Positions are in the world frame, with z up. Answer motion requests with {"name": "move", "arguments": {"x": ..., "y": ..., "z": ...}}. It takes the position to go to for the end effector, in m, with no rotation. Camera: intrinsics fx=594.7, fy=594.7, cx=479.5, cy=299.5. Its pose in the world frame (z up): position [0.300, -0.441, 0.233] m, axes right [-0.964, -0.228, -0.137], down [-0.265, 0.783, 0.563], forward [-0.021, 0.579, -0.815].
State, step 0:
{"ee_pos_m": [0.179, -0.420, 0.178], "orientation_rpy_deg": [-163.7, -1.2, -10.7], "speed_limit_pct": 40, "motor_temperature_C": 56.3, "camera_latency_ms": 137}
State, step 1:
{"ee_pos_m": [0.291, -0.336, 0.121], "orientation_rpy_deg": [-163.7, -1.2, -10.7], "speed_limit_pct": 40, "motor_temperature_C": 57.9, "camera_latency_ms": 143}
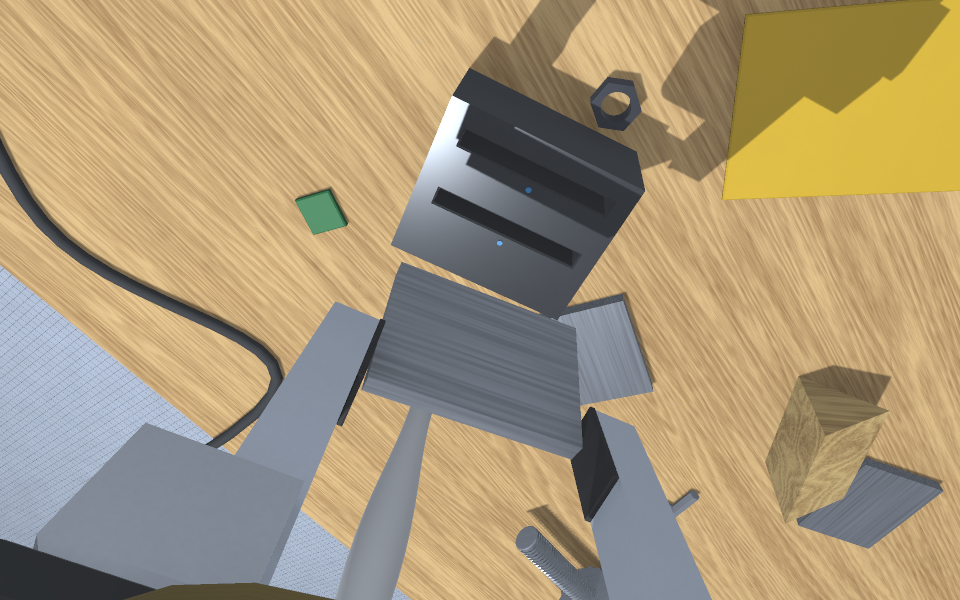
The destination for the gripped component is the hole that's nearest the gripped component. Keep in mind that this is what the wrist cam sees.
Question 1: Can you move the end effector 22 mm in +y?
{"name": "move", "arguments": {"x": 0.291, "y": -0.314, "z": 0.121}}
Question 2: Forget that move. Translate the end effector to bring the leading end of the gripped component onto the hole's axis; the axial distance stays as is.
{"name": "move", "arguments": {"x": 0.290, "y": -0.336, "z": 0.121}}
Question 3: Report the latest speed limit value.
40%
